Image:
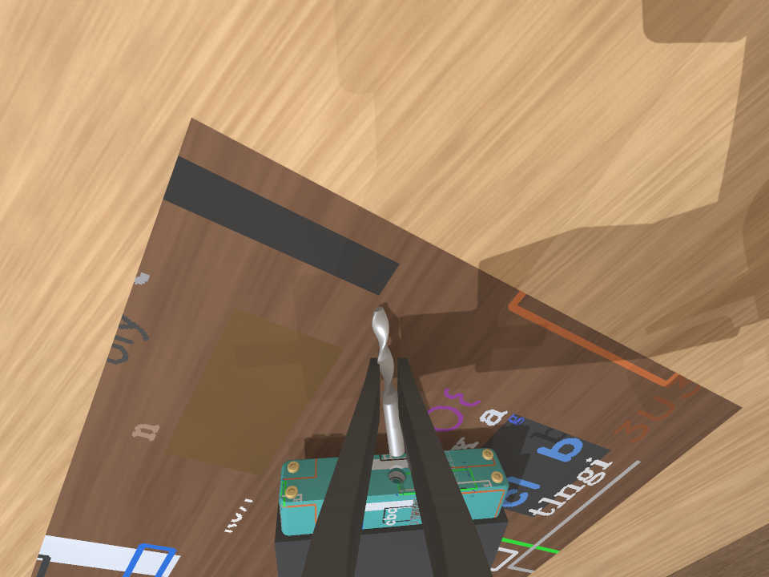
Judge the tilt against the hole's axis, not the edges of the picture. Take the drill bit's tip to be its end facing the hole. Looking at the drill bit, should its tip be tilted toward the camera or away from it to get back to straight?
away

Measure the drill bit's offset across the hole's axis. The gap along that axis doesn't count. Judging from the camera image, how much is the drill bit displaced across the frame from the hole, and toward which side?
1 mm toward the left

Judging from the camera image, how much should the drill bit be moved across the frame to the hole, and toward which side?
1 mm toward the right

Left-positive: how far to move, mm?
-1 mm

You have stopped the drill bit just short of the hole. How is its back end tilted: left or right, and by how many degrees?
Left, 12.9°

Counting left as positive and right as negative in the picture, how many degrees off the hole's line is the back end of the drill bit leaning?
12.9°

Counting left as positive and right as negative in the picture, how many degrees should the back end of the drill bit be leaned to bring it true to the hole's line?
-12.9°

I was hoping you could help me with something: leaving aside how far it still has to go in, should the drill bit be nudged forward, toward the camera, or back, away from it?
forward

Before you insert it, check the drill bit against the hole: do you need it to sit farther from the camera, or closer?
Closer
